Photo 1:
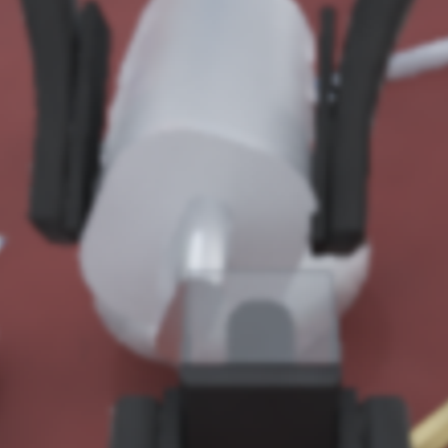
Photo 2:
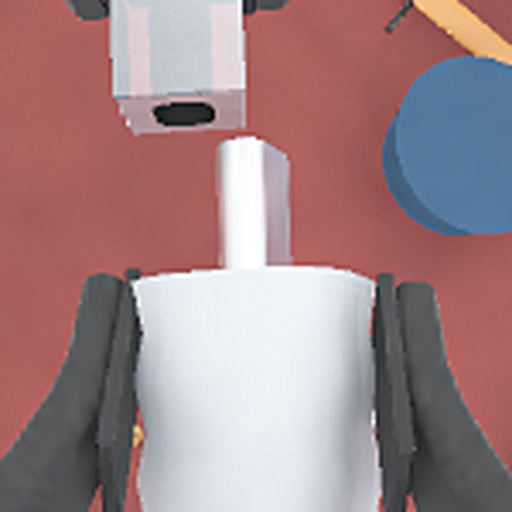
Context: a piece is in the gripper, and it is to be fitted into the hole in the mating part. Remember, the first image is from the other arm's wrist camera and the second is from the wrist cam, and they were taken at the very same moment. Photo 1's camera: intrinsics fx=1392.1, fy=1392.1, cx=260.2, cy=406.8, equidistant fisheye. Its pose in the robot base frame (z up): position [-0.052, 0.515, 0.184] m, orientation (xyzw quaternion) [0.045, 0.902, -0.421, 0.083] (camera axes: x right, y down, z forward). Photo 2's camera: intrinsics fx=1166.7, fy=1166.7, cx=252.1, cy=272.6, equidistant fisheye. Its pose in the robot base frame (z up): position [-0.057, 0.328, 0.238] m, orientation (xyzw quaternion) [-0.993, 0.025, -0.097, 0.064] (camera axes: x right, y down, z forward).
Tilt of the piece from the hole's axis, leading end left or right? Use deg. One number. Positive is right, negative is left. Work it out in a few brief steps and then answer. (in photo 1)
Leading end at x=188, y=320
50 mm back along its center line: x=208, y=135
If it were straight, that would be at x=201, y=153
The difference has a component of 6.0 px right
At about 6.14 px/mm, that's 6.0 / 6.14 = 1.0 mm
Its tail end leans asin(1.0 / 50) = 1° that way, so its leading end points left
Answer: -1

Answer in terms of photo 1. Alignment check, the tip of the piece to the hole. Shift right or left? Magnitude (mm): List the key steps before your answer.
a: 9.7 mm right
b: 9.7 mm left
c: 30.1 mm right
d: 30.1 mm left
Leading end at x=188, y=320, hole at x=260, y=354
Gap along the axis ≈ 6.0 mm
Pushed straight in, it lands at x=186, y=345
Its miss has a component of 74.7 px left
Scale that way ≈ 7.72 px/mm
Offset = 74.7 / 7.72 = 9.7 mm
Answer: a

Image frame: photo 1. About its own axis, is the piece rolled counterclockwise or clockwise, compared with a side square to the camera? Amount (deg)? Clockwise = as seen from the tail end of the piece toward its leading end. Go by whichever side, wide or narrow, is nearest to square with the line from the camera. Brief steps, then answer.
Across its leading end, its midline runs from x=164, y=312 to x=211, y=328
Square to the camera, that would run from x=163, y=317 to x=212, y=323
So it's rolled about 15° counterclockwise
Answer: 15° counterclockwise

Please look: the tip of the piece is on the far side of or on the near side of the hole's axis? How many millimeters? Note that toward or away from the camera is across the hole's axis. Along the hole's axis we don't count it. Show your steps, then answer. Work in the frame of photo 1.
Photo 1: leading end at x=188, y=320, hole at x=260, y=354
Photo 2: leading end at x=252, y=150, hole at x=184, y=114
Let g be the gap along the axis, d the offset away from photo 1's camera, and s the offset to the right in photo 1
s ≈ -9.7 mm
In photo 1 it looks 4.6 mm out along the axis: 0.57 g - 0.82 d - 0.04 s = 4.6
In photo 2 it looks 5.5 mm out along the axis: 0.98 g + 0.2 d + 0.02 s = 5.5
Solving: g = 6.0 mm, d = -1.0 mm
Answer: 1.0 mm to the near side

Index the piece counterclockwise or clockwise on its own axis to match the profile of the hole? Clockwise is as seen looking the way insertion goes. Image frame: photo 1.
Clockwise

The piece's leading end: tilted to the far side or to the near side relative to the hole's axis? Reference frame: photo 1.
Far side

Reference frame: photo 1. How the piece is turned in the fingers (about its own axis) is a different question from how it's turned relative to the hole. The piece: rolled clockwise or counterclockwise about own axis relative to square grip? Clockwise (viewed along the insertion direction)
Counterclockwise
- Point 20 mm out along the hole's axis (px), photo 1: x=260, y=274
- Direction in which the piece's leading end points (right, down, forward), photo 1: [-0.02, 0.65, -0.76]
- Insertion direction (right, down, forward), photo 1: [0.00, 0.60, -0.80]
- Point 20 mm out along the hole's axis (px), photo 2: x=190, y=251
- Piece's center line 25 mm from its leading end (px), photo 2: x=257, y=324
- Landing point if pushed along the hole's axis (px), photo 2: x=250, y=109
